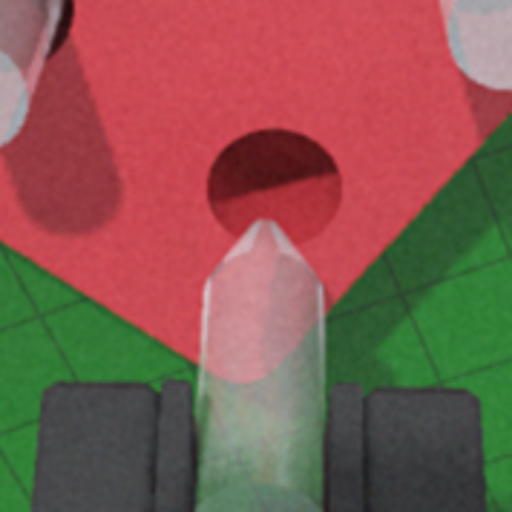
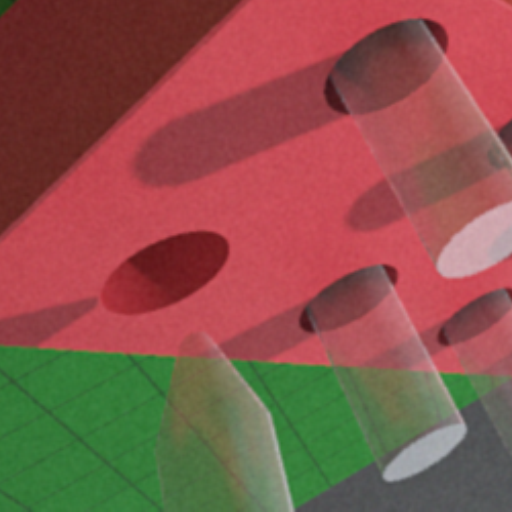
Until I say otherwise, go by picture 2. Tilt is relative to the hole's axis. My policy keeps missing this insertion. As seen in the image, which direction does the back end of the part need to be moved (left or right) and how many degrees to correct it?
Right, 8 degrees
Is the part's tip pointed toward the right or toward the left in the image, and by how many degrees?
Toward the right, 8°
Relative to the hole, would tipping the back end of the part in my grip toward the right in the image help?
Yes
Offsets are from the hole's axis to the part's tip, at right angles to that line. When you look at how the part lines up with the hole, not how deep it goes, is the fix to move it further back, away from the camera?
Yes
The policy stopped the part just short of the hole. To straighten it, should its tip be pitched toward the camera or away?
Its tip should be pitched toward the camera.
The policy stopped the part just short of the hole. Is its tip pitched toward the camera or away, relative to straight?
Its tip is pitched away from the camera.
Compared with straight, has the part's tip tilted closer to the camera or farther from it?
Farther from the camera.
